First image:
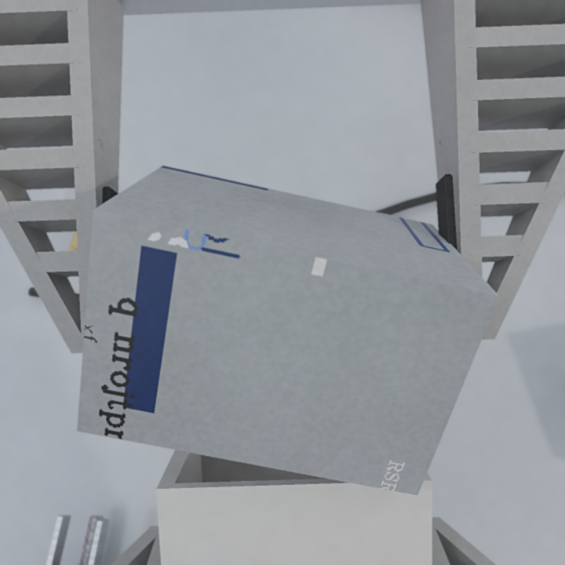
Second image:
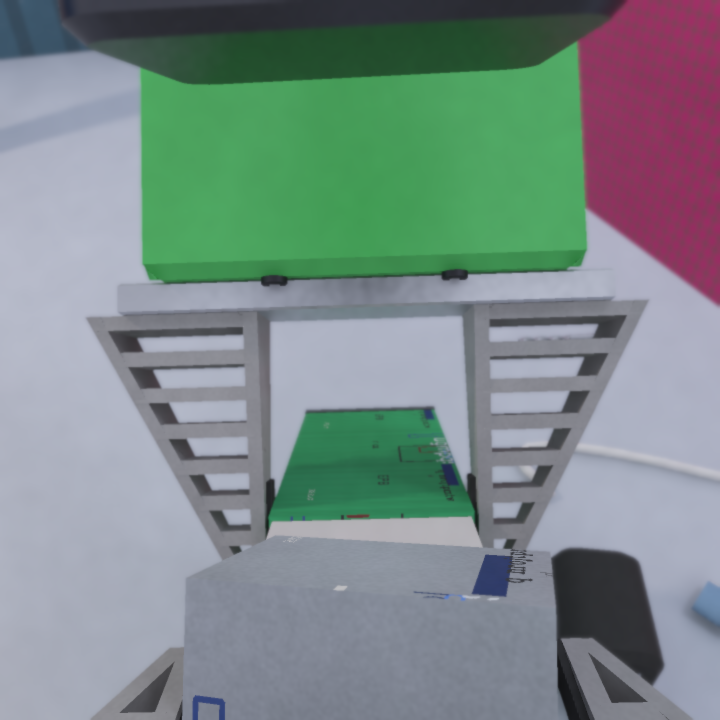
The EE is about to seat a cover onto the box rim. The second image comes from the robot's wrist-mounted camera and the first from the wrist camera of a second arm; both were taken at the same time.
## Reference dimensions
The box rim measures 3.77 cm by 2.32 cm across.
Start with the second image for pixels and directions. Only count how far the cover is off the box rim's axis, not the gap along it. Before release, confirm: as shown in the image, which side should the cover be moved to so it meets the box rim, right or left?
Left

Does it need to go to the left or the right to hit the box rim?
left

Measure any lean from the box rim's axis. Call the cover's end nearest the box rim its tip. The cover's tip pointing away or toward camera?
away

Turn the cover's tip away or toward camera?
toward

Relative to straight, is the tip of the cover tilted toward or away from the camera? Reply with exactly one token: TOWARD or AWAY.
AWAY

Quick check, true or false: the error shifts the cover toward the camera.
True

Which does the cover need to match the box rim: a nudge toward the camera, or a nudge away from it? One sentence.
It needs a nudge away from the camera.

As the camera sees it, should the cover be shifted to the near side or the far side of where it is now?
the far side

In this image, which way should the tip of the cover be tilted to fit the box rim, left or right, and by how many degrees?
Left, 14 degrees

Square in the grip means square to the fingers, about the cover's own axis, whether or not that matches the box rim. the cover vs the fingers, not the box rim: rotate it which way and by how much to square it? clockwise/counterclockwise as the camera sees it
counterclockwise, 2°

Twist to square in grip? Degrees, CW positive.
-2°

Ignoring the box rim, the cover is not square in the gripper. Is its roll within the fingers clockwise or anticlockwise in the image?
Clockwise
